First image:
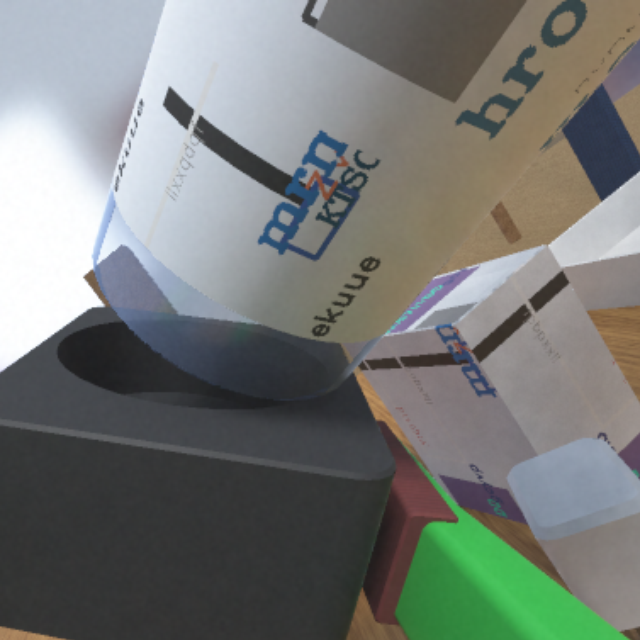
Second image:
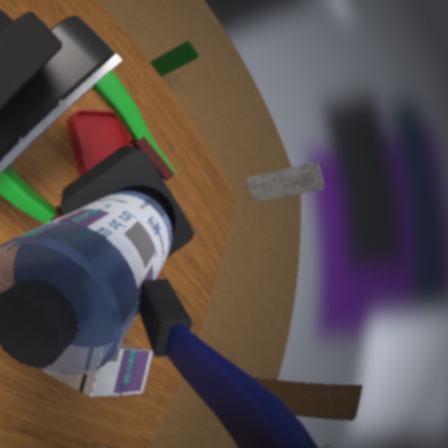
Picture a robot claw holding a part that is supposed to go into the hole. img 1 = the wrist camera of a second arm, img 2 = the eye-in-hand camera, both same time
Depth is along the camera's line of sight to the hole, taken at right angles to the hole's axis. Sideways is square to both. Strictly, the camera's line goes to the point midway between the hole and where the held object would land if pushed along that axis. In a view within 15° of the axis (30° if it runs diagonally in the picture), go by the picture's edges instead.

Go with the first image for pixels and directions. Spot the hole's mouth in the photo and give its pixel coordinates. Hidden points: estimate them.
(192, 354)
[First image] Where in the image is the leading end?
(225, 300)
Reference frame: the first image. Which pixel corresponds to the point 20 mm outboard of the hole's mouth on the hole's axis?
(203, 259)
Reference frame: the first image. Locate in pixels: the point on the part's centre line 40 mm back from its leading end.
(342, 88)
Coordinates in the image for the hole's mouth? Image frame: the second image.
(136, 226)
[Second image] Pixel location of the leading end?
(129, 233)
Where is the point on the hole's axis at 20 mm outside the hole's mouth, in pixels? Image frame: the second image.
(143, 237)
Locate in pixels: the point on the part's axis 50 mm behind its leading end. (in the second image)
(100, 261)
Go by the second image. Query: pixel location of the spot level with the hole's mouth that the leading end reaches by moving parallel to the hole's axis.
(125, 226)
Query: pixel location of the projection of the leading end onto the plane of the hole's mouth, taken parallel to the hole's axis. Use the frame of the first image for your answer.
(217, 364)
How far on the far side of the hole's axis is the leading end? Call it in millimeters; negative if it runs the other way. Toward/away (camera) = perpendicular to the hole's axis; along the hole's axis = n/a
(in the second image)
-4
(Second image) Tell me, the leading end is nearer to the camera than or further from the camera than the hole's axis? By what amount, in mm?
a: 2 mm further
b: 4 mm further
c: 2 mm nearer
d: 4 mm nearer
d
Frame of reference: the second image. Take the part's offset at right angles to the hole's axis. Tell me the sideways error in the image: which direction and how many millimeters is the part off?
Left, 6 mm
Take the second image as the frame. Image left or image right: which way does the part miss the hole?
Image left
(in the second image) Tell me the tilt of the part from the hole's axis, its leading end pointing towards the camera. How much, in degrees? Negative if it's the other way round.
-19
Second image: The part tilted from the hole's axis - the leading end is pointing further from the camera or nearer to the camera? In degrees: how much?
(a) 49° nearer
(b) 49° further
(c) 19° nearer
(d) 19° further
d
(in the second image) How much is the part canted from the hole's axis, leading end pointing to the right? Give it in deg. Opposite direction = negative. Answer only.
+21
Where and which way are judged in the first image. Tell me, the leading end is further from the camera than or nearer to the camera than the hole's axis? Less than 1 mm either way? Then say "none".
Nearer
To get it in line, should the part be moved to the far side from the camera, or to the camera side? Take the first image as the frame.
To the far side from the camera, 5 mm.
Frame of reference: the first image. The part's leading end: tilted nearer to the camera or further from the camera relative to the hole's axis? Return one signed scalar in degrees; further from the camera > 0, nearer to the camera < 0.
+21
